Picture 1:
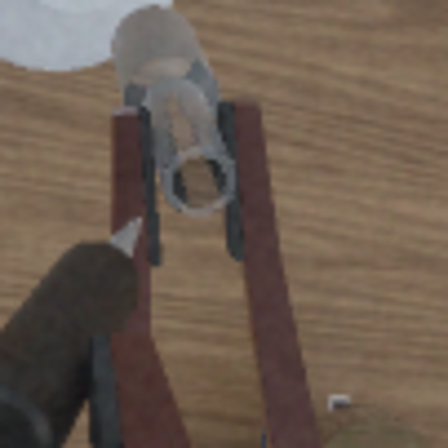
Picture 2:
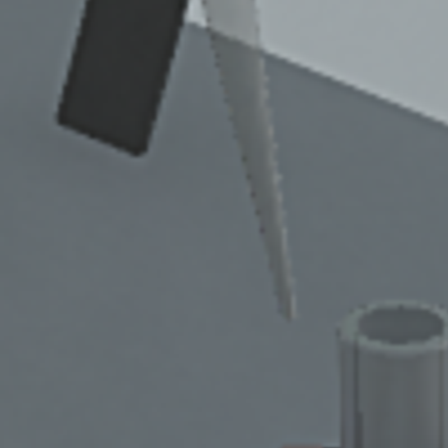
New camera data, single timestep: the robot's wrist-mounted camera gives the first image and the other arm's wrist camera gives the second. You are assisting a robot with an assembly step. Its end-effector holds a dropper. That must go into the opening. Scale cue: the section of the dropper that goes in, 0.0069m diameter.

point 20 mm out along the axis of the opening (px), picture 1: (211, 219)

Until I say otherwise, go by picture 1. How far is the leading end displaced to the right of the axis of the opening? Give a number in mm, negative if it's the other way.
-11.3
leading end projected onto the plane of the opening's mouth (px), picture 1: (136, 215)
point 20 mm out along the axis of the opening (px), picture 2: (400, 134)
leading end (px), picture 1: (137, 220)
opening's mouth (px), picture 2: (400, 324)

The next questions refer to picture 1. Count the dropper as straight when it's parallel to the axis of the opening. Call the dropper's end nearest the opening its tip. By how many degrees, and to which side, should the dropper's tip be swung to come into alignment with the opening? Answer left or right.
8 degrees, left
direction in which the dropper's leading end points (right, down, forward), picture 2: [0.17, 0.95, 0.27]

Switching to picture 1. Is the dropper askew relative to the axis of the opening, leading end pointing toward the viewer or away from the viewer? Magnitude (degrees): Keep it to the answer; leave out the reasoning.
10° away

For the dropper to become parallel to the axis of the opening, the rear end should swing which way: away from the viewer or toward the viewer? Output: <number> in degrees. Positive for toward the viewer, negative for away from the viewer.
-10
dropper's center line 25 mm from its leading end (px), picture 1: (118, 250)
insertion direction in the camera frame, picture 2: [0.00, 0.91, 0.41]
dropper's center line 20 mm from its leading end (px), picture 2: (250, 114)
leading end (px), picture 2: (290, 317)
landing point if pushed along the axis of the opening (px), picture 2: (290, 345)

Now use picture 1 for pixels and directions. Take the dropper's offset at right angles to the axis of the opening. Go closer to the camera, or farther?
Closer.

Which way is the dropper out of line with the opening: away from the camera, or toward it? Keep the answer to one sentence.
It is out of line away from the camera.
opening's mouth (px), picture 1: (198, 182)
